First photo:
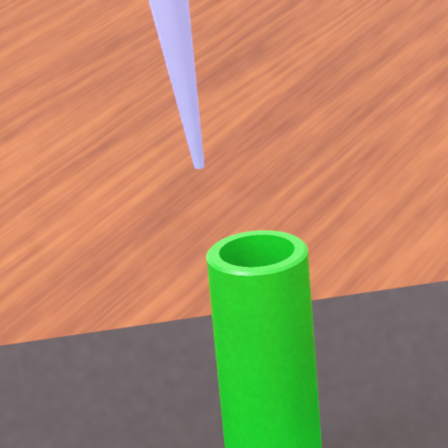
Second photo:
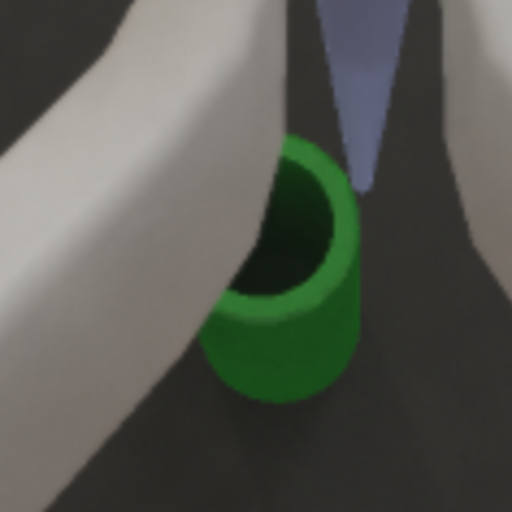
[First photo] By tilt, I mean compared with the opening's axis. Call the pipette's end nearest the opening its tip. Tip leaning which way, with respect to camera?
Away from the camera.
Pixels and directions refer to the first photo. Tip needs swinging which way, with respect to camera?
Toward the camera.
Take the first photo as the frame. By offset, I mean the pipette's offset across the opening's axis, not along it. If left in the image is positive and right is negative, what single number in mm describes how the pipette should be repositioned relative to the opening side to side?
-6.9 mm
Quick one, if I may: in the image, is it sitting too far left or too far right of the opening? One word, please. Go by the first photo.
left
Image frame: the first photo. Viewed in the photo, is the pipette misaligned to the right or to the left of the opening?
Left
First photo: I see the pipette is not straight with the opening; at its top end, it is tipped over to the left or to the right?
It is tipped to the left.
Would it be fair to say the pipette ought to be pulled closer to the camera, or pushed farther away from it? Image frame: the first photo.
pulled
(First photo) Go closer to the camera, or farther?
Closer.
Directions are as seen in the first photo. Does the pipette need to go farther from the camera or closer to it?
Closer to the camera, by 2.5 mm.
